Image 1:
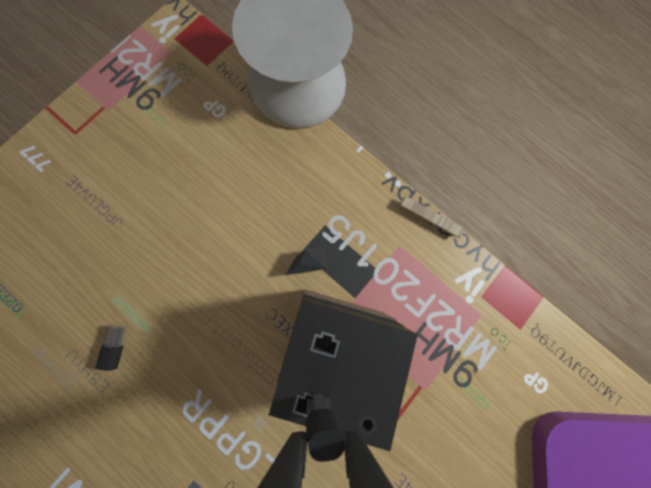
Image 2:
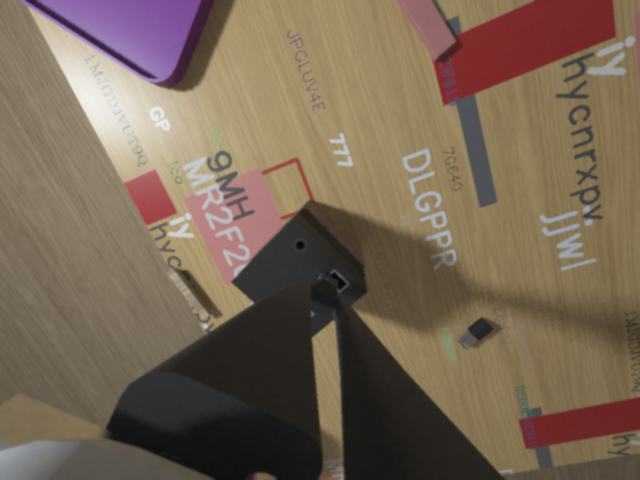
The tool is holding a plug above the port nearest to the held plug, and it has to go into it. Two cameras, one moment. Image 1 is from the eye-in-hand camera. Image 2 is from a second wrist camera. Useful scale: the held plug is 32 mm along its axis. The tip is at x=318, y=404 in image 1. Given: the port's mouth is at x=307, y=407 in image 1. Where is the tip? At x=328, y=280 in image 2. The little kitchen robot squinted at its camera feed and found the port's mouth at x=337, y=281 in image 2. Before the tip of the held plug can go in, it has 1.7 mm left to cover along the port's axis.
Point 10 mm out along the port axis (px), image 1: x=307, y=417
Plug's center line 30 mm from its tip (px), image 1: x=326, y=442
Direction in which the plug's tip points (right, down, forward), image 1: [-0.14, 0.11, 0.99]
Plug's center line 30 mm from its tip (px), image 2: x=320, y=300
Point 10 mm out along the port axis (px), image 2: x=336, y=288
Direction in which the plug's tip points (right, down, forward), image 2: [0.16, -0.20, 0.97]
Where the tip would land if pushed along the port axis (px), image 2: x=328, y=279
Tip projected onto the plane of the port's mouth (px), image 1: x=318, y=403
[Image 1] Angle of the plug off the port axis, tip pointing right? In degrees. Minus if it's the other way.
-6
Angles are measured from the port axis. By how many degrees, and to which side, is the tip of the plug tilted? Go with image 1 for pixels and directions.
6° to the left
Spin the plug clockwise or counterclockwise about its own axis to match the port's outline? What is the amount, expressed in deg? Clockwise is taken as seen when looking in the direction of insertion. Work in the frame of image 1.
Clockwise, 17°
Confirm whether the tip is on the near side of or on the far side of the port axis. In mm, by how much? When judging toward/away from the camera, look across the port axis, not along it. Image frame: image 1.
Near side, 2.0 mm
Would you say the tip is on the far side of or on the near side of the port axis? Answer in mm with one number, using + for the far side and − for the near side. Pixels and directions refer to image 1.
-2.0
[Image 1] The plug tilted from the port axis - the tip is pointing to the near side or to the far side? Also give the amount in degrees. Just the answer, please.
Near side, 1°
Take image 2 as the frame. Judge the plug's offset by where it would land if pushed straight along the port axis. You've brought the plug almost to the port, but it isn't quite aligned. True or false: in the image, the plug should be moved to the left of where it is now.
False
